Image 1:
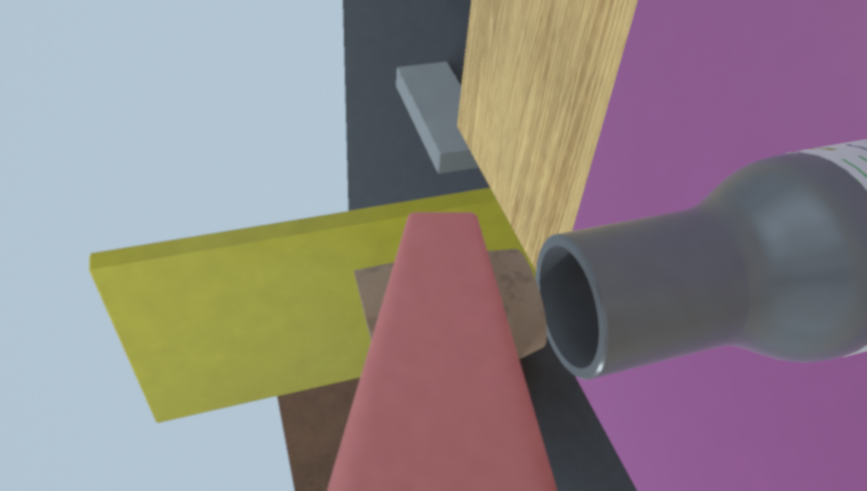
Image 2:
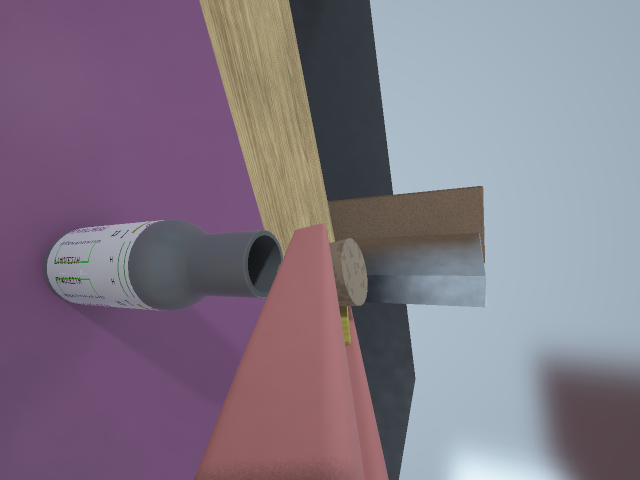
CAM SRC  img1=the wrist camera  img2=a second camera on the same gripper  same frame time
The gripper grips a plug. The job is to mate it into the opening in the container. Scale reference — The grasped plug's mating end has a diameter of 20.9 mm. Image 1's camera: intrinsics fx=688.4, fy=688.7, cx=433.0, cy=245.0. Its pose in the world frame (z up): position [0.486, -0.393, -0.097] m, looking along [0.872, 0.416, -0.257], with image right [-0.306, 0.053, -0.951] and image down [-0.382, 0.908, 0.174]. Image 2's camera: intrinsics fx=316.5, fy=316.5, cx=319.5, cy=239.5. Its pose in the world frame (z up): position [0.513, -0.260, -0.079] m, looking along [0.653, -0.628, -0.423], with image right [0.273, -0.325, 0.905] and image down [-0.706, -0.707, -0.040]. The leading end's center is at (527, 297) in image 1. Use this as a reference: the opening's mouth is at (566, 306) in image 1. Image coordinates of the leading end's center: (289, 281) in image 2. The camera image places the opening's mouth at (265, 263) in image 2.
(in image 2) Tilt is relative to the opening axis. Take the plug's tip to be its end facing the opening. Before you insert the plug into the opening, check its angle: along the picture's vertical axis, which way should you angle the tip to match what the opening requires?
Up

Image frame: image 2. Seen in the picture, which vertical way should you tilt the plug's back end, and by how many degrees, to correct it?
Down, 8°

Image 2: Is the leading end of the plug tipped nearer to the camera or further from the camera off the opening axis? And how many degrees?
2 degrees further

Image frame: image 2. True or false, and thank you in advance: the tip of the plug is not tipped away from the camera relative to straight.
False

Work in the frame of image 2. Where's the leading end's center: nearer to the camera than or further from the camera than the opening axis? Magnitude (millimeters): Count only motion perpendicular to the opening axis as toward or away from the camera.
2 mm further
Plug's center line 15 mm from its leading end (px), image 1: (437, 322)
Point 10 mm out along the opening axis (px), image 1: (512, 318)
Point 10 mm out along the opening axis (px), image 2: (289, 263)
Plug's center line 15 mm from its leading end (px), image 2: (326, 275)
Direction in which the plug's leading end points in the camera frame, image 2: [-0.88, 0.19, 0.43]
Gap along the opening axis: 9 mm
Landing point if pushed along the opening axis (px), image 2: (268, 281)
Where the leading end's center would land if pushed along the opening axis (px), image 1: (578, 287)

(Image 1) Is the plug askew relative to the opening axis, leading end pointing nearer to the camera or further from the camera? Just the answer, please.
Nearer

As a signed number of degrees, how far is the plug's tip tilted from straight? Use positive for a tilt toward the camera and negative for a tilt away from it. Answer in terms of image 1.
+8°
